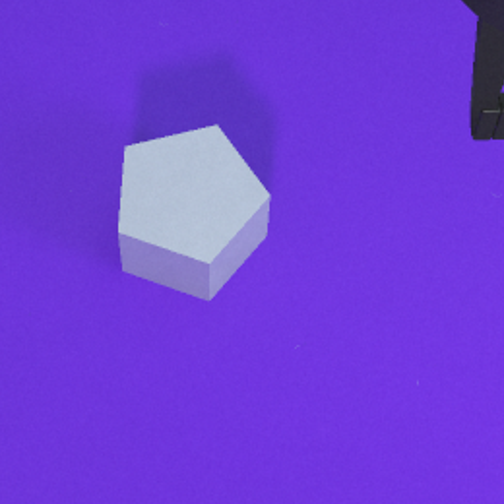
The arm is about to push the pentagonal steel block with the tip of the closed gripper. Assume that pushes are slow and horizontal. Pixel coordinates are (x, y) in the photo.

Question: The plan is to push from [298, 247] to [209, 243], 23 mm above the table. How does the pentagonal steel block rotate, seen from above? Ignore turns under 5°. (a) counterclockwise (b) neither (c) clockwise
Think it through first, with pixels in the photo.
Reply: In the photo, it goes mostly left.
The center of mass is at [188, 212].
The push's line passes below the center of mass.
Pushing left, below the center of mass, turns it clockwise.
Answer: c
